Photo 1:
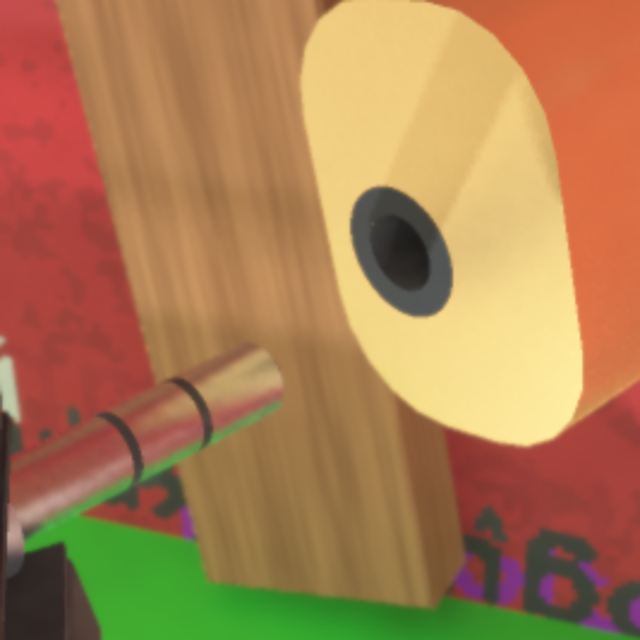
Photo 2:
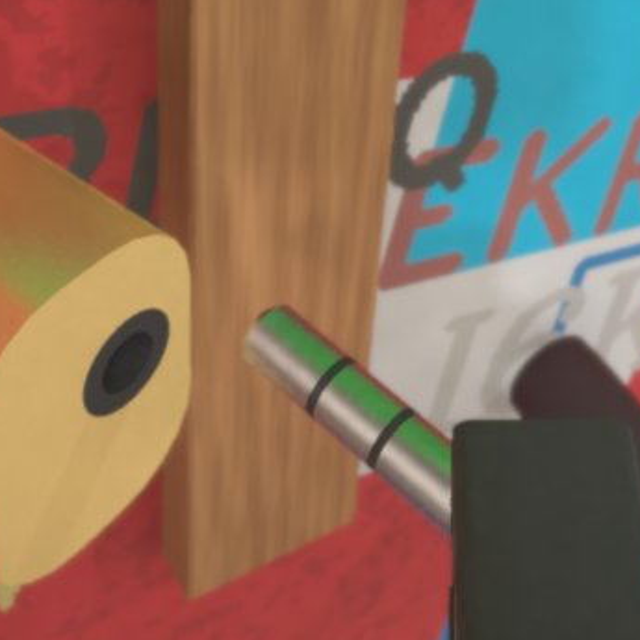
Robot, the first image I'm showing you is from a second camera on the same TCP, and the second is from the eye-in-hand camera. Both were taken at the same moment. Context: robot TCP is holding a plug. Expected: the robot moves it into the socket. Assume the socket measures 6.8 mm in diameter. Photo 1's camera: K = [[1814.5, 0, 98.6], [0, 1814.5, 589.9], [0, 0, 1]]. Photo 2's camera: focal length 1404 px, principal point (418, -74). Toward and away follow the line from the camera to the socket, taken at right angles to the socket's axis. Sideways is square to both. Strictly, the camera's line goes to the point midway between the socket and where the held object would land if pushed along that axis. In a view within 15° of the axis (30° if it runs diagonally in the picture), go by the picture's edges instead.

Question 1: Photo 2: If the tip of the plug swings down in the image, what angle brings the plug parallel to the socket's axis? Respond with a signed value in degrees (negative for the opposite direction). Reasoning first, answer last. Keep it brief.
Tip at (260, 326)
20 mm back along its center line: (420, 462)
If it were straight, that would be at (432, 437)
The difference has a component of 26.7 px down in the image
At about 11.84 px/mm, that's 26.7 / 11.84 = 2.3 mm
Its back end leans asin(2.3 / 20) = 7° that way, so its tip points up in the image
So: 7
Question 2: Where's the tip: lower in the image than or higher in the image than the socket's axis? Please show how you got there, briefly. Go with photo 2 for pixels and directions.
Tip at (260, 326), socket at (127, 362)
Gap along the axis ≈ 11.2 mm
Pushed straight in, it lands at (174, 271)
Its miss has a component of 101.9 px up in the image
Scale that way ≈ 10.73 px/mm
Offset = 101.9 / 10.73 = 9.5 mm
So: Higher
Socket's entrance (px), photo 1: (400, 252)
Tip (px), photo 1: (264, 373)
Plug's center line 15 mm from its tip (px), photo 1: (130, 441)
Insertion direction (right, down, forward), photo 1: [0.78, -0.49, 0.40]
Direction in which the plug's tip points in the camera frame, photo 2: [-0.76, -0.47, 0.46]
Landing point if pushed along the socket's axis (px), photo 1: (360, 316)
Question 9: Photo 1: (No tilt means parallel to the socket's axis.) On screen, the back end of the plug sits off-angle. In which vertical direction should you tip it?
Down
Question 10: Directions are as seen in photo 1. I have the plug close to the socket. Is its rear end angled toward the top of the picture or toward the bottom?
Top
